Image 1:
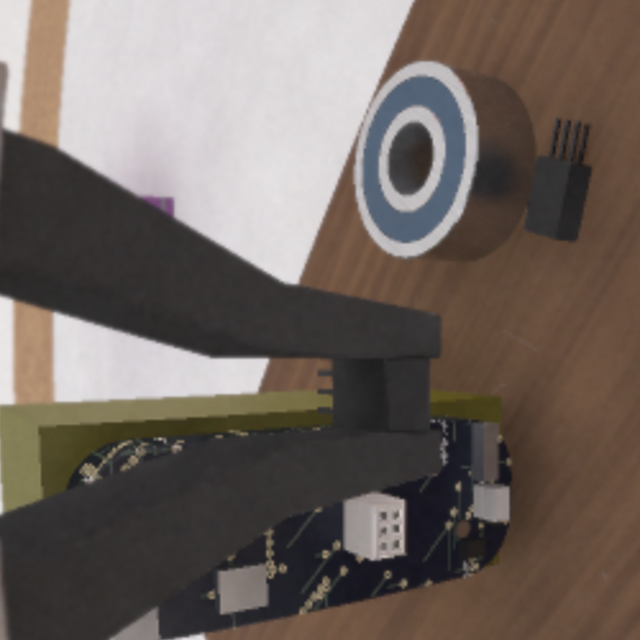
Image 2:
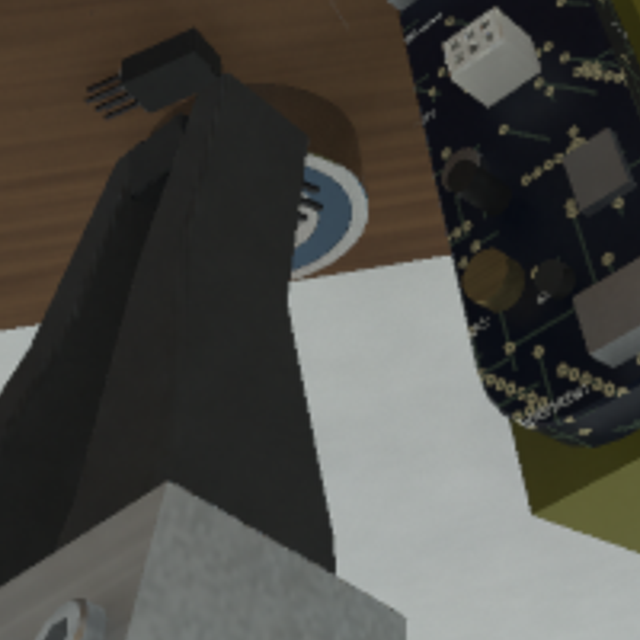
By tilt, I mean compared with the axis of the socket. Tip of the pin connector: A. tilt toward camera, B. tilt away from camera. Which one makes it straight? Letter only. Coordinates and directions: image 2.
A

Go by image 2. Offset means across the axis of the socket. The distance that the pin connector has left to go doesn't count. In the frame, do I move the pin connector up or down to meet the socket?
up

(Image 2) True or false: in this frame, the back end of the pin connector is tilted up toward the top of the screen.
False
